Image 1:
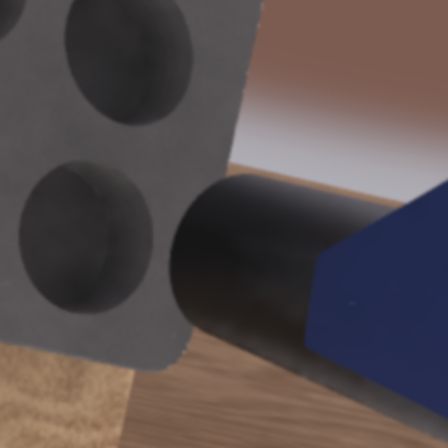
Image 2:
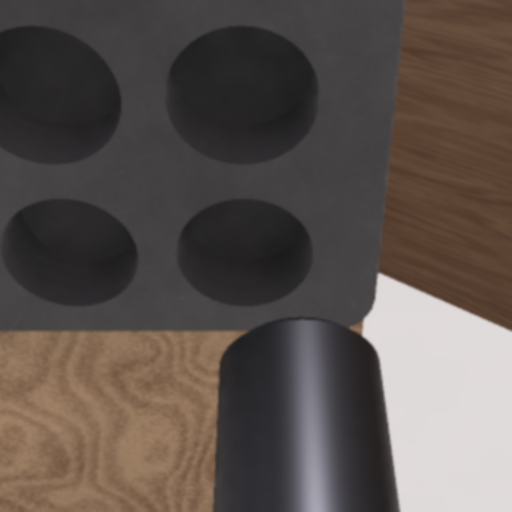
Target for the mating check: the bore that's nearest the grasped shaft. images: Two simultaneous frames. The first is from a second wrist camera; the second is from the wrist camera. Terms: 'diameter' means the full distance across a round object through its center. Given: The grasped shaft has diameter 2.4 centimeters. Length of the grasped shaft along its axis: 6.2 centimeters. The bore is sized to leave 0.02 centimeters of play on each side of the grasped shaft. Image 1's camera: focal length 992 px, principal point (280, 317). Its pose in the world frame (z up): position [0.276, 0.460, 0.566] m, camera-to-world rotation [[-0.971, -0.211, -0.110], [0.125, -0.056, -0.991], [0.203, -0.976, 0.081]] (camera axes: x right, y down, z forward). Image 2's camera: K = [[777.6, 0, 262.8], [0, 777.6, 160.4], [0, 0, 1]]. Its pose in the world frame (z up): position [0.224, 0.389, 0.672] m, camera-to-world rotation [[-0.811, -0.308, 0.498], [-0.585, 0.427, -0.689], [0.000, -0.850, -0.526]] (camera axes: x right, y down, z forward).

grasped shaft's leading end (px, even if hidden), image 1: (231, 254)
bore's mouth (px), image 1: (89, 237)
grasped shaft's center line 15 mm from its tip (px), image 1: (297, 276)
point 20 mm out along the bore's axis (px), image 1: (163, 240)
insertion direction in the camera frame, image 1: [-0.67, -0.08, 0.74]
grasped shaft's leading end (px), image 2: (299, 357)
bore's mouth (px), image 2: (244, 255)
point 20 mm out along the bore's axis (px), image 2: (242, 335)
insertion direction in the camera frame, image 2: [0.00, -0.53, 0.85]
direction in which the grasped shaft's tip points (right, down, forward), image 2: [0.00, -0.67, 0.74]
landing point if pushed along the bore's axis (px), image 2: (293, 253)
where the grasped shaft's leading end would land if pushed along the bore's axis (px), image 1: (134, 249)
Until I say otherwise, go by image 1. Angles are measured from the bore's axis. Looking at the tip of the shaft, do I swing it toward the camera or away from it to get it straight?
Toward
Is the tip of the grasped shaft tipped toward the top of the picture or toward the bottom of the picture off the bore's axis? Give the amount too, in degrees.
up, 10°
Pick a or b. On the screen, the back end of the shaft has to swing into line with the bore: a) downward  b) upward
b
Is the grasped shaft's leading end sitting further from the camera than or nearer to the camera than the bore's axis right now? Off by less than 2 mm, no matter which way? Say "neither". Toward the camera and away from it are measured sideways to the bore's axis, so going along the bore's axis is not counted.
further
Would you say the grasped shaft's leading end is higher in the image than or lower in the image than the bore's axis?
lower
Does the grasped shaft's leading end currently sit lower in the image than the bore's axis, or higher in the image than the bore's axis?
lower
